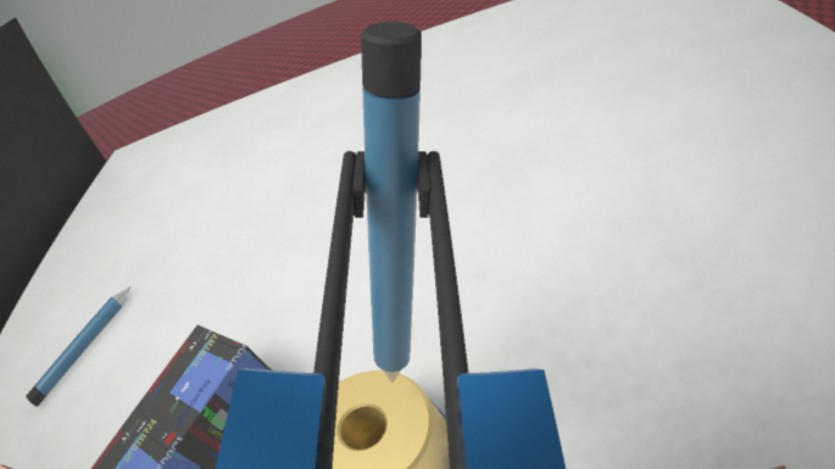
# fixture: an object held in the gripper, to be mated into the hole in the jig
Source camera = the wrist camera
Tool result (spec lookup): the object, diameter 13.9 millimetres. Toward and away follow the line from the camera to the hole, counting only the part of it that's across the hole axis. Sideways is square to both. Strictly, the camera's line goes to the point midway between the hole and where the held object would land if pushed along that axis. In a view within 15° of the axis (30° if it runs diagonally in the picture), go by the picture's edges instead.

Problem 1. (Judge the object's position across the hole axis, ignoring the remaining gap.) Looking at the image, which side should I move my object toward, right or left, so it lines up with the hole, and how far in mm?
Left, 23 mm
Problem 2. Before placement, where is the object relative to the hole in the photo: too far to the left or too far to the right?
It's too far to the right.
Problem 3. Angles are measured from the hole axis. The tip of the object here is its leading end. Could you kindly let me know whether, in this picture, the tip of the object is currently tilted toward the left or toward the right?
The tip is tilted toward the left.
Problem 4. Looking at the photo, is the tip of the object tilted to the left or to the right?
To the left.
